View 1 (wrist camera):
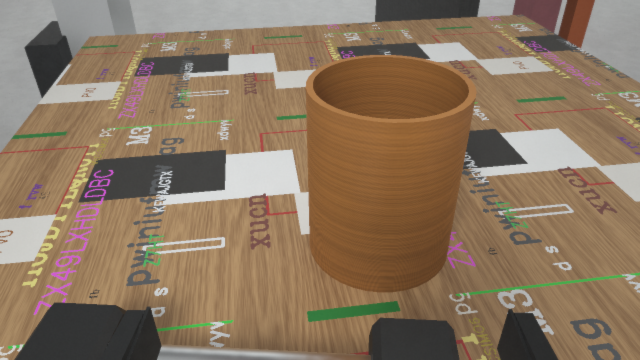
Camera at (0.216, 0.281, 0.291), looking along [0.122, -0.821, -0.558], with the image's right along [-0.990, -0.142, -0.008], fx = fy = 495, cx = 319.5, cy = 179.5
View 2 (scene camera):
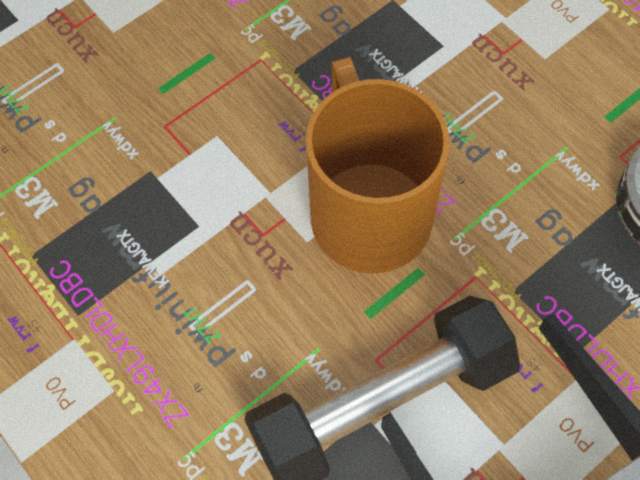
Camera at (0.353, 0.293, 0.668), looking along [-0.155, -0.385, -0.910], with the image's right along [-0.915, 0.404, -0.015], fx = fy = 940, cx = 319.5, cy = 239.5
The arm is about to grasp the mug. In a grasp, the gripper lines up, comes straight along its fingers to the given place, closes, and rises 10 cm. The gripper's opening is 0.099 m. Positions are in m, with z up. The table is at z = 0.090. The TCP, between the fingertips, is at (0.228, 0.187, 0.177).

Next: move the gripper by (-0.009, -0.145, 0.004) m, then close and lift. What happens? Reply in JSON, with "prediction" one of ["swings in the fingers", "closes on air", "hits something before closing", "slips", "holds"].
{"prediction": "holds"}

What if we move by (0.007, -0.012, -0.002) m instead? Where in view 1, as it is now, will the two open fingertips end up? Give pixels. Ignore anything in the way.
(153, 297) and (471, 299)
